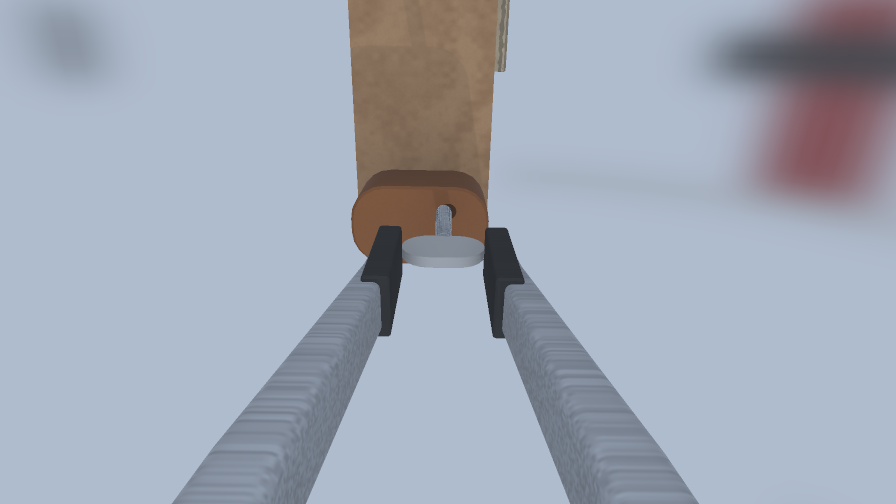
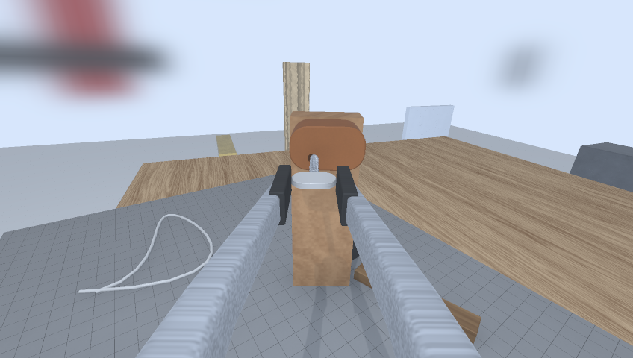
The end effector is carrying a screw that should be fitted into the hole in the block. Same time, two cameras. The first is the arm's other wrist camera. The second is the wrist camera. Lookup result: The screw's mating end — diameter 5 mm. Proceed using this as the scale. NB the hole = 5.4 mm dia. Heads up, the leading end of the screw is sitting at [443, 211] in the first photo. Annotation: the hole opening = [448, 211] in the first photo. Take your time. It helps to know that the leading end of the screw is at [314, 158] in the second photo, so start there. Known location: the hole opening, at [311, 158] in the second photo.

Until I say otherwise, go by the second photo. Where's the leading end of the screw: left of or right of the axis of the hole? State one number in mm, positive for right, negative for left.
1.4

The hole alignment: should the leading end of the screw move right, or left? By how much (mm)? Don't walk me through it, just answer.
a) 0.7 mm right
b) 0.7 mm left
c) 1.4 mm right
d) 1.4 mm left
d
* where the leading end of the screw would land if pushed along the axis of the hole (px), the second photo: [314, 158]
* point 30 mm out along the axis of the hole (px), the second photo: [311, 177]
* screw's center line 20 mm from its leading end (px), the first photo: [443, 233]
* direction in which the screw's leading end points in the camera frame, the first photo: [0.00, -0.39, 0.92]
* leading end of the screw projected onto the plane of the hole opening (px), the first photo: [443, 211]

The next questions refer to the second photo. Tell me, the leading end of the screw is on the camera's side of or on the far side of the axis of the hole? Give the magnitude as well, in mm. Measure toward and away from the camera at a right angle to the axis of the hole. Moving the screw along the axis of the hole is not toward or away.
0.1 mm to the camera's side
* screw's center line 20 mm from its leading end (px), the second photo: [313, 170]
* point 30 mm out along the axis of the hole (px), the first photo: [448, 245]
